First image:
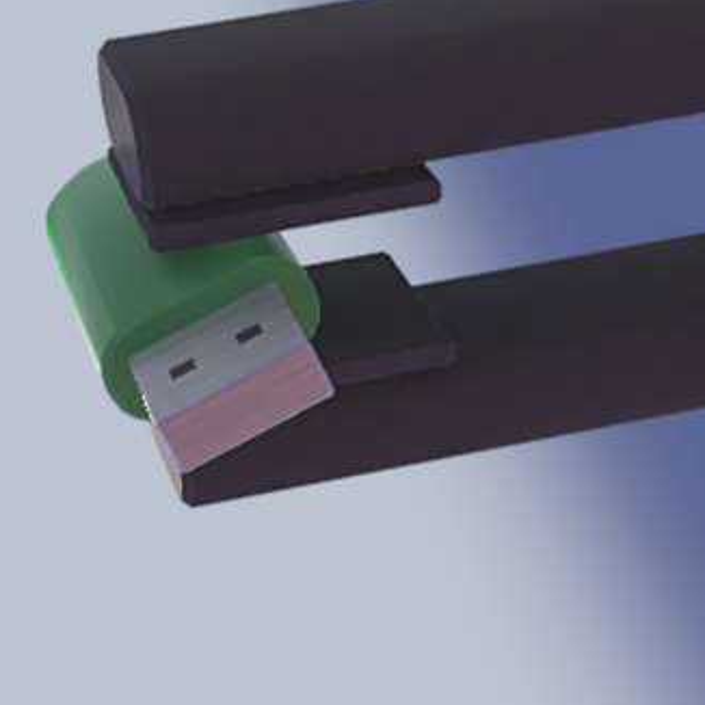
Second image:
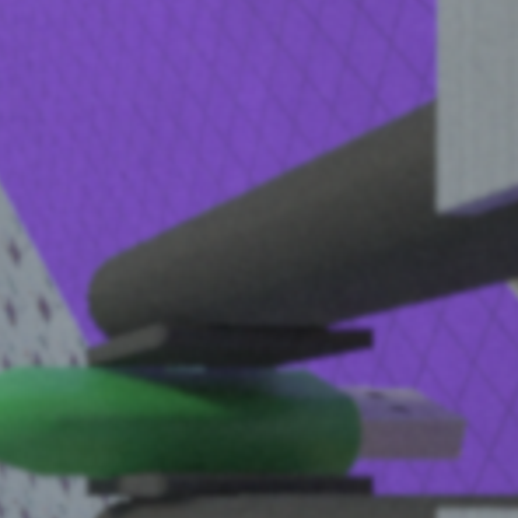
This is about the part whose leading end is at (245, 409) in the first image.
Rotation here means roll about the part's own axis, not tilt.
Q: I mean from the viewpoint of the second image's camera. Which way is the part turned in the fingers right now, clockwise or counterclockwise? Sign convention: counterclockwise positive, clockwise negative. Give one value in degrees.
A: -19.2

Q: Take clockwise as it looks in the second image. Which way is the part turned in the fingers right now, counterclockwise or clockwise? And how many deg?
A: clockwise, 19.2°

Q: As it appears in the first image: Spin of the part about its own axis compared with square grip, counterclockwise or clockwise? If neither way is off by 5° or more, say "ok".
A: counterclockwise

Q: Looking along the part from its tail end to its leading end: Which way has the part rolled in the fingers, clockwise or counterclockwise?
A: clockwise
